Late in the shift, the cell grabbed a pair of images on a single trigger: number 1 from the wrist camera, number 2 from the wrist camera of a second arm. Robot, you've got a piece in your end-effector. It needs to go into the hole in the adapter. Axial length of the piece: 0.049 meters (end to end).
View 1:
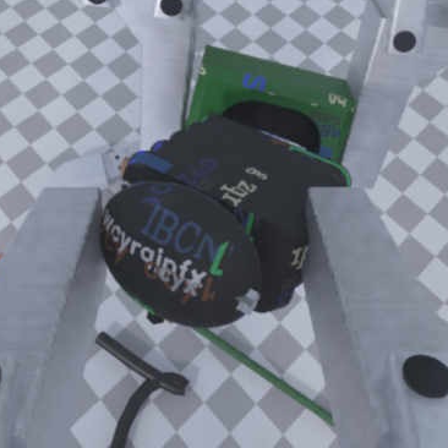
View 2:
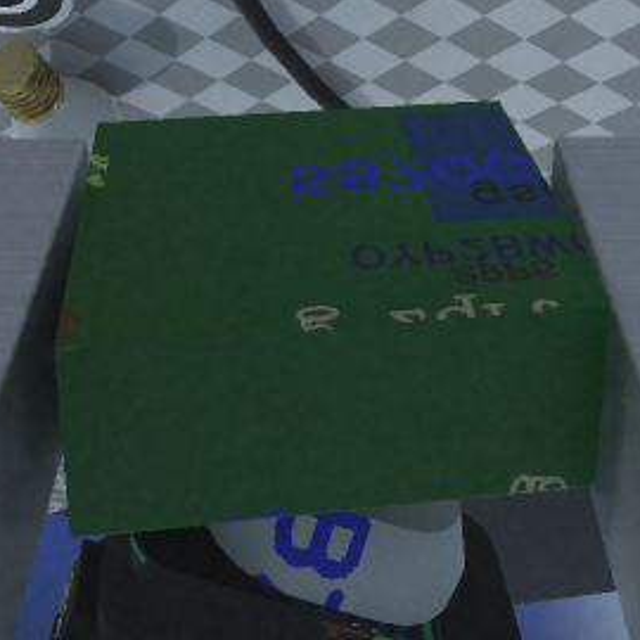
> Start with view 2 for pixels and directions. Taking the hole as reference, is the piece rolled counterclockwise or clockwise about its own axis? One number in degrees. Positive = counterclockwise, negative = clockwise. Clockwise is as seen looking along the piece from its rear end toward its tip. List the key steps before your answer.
Across its tip, its midline runs from [264, 433] to [458, 495]
Matched to the hole, that would run from [264, 435] to [457, 493]
So it's rolled about 2° counterclockwise
Answer: 2

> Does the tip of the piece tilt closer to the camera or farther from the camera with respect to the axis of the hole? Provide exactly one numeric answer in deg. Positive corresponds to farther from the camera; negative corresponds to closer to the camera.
5

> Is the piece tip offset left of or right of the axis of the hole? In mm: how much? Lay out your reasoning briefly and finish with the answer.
Tip at [363, 465], hole at [333, 404]
Gap along the axis ≈ 7.4 mm
Pushed straight in, it lands at [363, 386]
Its miss has a component of 30.2 px right
Scale that way ≈ 12.87 px/mm
Offset = 30.2 / 12.87 = 2.3 mm
Answer: 2.3 mm right

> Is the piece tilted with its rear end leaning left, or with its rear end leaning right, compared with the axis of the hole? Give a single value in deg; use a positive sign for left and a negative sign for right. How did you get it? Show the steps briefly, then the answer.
Tip at [363, 465]
10 mm back along its center line: [312, 564]
If it were straight, that would be at [362, 565]
The difference has a component of 50.1 px left
At about 12.15 px/mm, that's 50.1 / 12.15 = 4.1 mm
Its rear end leans asin(4.1 / 10) = 24° that way, so its tip points right
Answer: 24

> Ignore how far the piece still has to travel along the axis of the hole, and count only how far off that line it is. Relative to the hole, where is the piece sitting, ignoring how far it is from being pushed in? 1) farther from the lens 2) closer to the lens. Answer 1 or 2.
1

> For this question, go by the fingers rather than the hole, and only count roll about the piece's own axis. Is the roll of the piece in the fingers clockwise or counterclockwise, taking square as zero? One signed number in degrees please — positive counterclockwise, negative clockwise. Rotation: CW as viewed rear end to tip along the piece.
-14
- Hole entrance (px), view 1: [267, 139]
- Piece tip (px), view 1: [278, 164]
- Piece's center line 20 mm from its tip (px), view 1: [239, 198]
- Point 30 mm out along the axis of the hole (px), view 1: [272, 214]
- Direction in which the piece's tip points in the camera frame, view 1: [0.43, -0.18, 0.88]
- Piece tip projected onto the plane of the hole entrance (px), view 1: [276, 148]

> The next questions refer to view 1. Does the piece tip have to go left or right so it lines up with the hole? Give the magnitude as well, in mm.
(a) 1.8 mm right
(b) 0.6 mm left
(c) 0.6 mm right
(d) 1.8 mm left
d

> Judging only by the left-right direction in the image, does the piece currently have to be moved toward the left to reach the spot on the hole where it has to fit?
Yes

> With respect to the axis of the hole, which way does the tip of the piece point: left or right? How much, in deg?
22 deg right

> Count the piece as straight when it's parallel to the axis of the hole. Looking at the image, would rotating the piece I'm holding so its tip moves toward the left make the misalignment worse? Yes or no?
No
